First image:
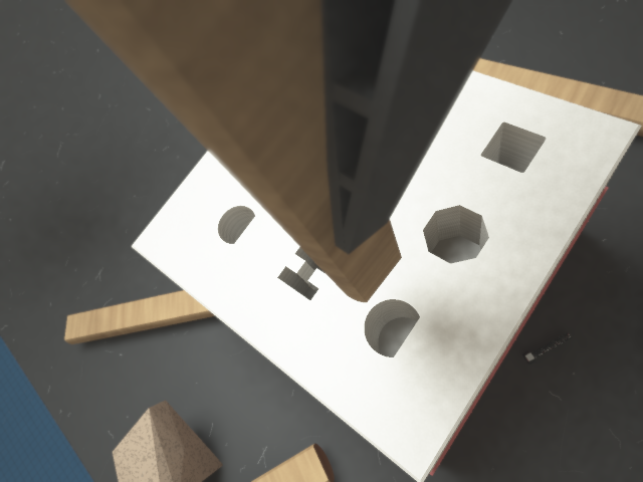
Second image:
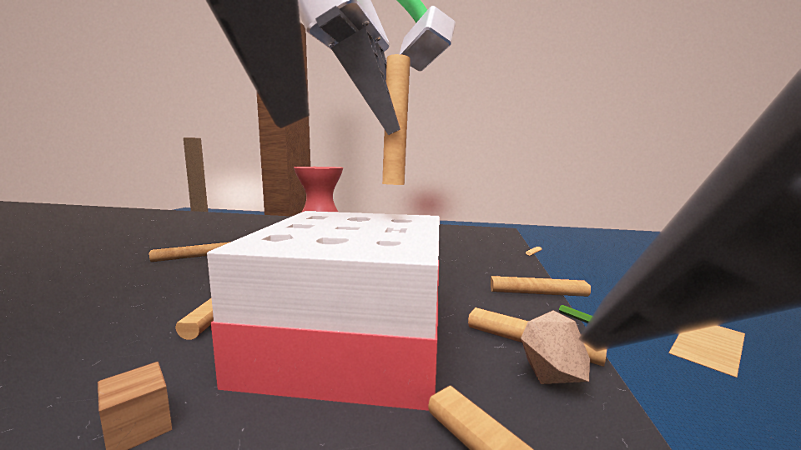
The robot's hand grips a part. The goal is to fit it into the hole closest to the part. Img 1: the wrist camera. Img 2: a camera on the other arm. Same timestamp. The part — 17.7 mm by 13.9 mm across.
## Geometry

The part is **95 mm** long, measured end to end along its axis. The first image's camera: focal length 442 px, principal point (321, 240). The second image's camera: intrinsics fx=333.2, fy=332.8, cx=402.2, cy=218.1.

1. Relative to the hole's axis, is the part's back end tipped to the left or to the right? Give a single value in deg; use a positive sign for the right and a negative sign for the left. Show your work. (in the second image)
Leading end at (393, 184)
50 mm back along its center line: (396, 119)
If it were straight, that would be at (394, 119)
The difference has a component of 1.9 px to the right
At about 1.29 px/mm, that's 1.9 / 1.29 = 1.5 mm
Its back end leans asin(1.5 / 50) = 2° that way, so its leading end points to the left
So: 2
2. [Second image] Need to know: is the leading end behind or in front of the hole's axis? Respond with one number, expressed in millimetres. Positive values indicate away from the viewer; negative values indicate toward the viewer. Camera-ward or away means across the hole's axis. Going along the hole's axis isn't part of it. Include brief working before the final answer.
The second image: leading end at (393, 184), hole at (401, 220)
The first image: leading end at (368, 268), hole at (392, 327)
Let g be the gap along the axis, d the offset away from the second image's camera, and s the offset to the right in the second image
s ≈ -7.3 mm
In the second image it looks 29.1 mm out along the axis: 0.98 g + 0.2 d = 29.1
In the first image it looks 15.3 mm out along the axis: 0.24 g - 0.86 d - 0.46 s = 15.3
Solving: g = 30.8 mm, d = -5.3 mm
So: -5.3
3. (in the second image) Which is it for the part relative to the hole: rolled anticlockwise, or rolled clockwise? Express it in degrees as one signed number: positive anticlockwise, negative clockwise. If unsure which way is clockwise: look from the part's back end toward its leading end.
-4
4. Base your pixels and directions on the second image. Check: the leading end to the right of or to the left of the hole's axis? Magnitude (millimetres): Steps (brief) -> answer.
Leading end at (393, 184), hole at (401, 220)
Gap along the axis ≈ 30.9 mm
Pushed straight in, it lands at (392, 222)
Its miss has a component of 8.8 px to the left
Scale that way ≈ 1.21 px/mm
Offset = 8.8 / 1.21 = 7.3 mm
So: 7.3 mm left
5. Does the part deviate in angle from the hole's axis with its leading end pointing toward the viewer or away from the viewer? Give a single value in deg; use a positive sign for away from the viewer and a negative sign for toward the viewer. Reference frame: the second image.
-3
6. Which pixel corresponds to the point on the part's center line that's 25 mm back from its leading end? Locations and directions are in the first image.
(349, 235)
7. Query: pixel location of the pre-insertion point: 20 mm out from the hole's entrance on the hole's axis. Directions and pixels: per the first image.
(382, 313)
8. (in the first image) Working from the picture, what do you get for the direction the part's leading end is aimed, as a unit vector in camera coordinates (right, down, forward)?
[0.26, 0.33, 0.91]
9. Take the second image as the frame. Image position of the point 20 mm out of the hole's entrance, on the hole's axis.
(402, 197)
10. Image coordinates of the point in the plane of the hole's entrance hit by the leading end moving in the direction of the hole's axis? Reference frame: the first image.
(387, 299)
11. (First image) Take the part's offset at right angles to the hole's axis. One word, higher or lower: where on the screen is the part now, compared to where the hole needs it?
higher
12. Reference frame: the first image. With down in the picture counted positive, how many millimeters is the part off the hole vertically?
-9.0 mm
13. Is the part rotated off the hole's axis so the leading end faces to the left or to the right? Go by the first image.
left
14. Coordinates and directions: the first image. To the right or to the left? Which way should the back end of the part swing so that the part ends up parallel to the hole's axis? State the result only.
left
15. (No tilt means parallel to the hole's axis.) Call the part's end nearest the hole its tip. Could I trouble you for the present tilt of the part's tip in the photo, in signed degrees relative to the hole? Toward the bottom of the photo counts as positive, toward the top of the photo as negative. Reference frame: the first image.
-3°
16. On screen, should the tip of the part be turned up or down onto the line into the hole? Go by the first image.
down
